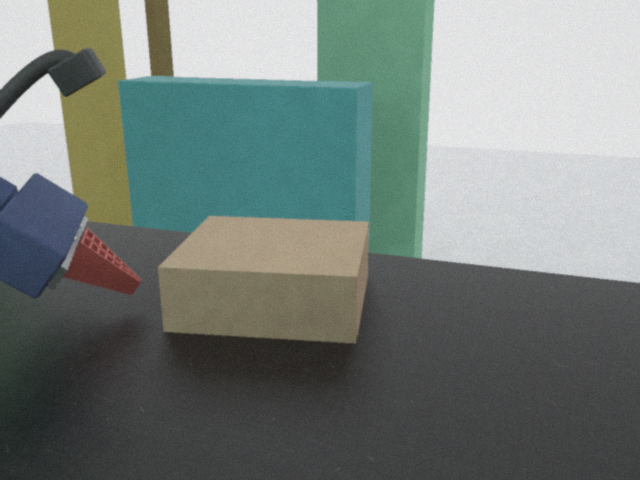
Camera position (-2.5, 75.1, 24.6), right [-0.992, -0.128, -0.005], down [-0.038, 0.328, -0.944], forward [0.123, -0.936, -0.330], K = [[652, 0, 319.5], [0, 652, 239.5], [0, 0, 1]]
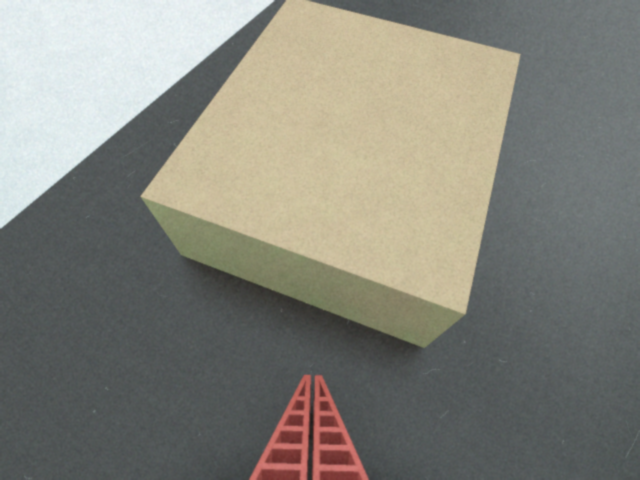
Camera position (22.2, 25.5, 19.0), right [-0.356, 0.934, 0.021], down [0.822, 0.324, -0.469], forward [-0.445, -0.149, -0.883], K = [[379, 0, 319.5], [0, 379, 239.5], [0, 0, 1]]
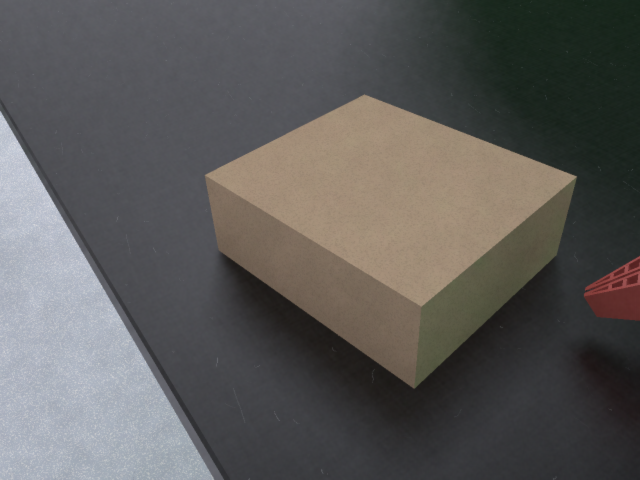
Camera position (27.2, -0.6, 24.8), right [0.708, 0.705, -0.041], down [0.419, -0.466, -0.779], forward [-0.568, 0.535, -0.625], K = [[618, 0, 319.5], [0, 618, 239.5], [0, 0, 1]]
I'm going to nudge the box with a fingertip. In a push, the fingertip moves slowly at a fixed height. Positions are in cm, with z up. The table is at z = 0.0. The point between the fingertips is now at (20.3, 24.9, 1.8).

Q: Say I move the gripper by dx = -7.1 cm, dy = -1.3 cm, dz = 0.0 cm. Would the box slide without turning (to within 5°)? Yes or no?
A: Yes
